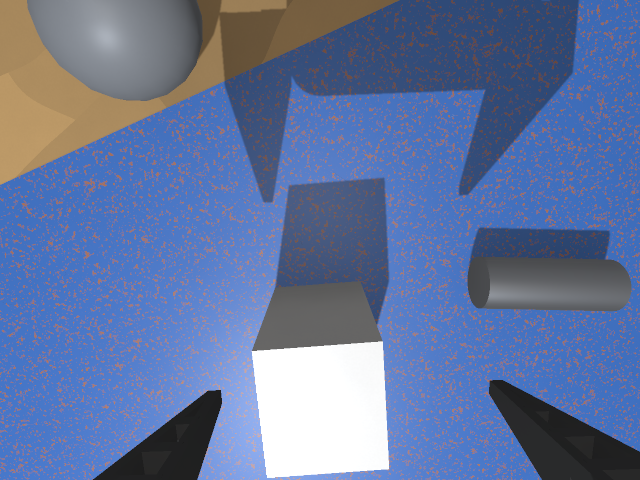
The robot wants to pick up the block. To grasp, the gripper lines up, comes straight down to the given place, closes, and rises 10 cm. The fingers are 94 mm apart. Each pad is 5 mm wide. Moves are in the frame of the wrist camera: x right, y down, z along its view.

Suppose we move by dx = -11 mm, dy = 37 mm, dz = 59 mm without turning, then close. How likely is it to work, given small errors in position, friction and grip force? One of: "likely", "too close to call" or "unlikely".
too close to call

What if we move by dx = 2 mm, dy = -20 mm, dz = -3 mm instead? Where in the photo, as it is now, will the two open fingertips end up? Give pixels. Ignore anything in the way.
(224, 341) and (498, 331)

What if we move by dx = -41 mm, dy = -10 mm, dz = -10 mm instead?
(85, 377) and (375, 367)

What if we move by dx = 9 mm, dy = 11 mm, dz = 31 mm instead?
(262, 390) and (477, 382)

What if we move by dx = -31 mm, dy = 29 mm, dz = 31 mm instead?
(169, 432) and (384, 424)

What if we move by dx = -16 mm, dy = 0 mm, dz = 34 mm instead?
(206, 363) and (418, 355)

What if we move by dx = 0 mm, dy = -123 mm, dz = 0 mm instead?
(221, 46) and (489, 36)

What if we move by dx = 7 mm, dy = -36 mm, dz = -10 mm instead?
(235, 297) and (526, 286)
